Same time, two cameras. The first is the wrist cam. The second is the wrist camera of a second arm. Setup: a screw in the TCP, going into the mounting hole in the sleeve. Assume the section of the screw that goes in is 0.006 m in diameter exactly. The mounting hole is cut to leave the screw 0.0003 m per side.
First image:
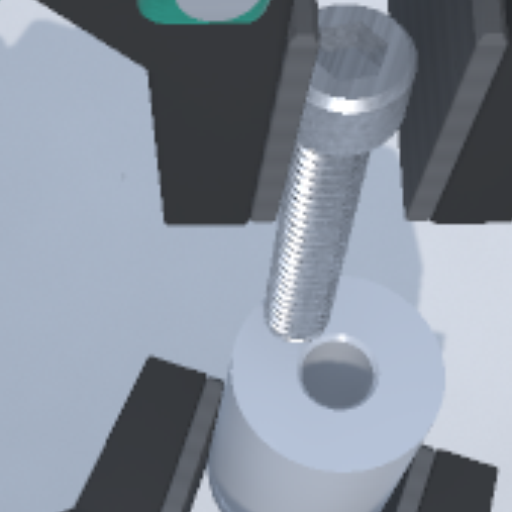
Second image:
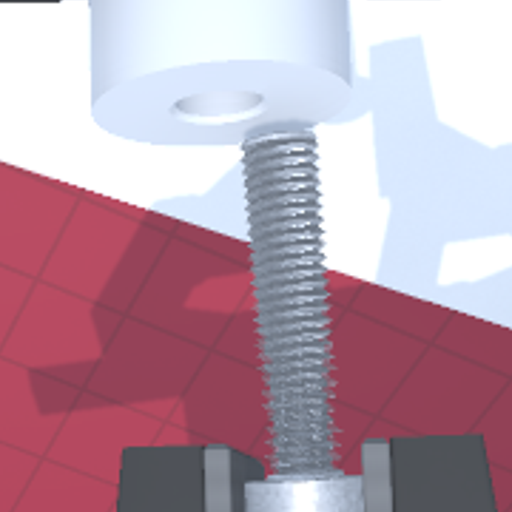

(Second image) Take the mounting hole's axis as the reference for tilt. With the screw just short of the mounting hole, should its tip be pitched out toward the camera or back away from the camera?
Back away from the camera
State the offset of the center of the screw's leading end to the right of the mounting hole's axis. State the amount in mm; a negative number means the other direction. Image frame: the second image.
4.3
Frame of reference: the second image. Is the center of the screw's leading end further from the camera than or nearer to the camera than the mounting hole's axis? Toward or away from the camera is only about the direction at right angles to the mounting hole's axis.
further
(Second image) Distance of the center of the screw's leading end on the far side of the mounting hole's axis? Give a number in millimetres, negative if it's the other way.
4.2
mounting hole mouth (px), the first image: (338, 371)
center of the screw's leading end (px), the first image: (296, 316)
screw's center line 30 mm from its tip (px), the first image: (347, 62)
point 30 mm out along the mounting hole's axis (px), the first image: (418, 171)
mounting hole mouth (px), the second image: (219, 107)
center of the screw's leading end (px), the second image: (278, 139)
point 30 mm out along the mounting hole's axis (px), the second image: (232, 507)
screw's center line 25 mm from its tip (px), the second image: (304, 462)
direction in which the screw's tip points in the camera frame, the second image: [-0.07, -1.00, 0.04]
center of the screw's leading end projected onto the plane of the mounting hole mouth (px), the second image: (277, 120)
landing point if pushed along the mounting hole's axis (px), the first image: (293, 324)
